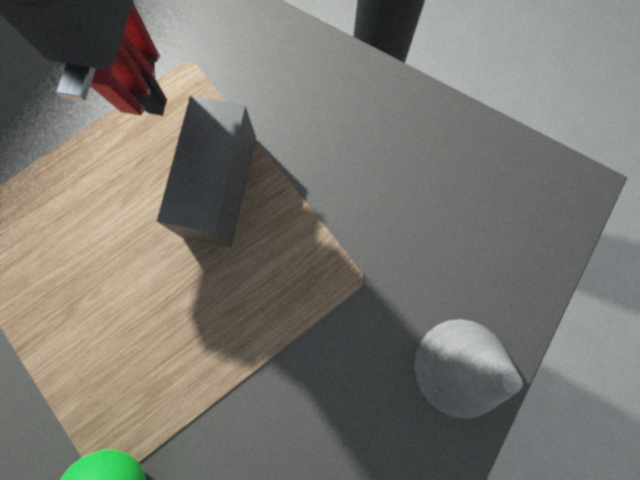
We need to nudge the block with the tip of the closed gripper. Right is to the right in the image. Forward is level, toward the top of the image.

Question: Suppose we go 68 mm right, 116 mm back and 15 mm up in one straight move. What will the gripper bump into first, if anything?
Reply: The block
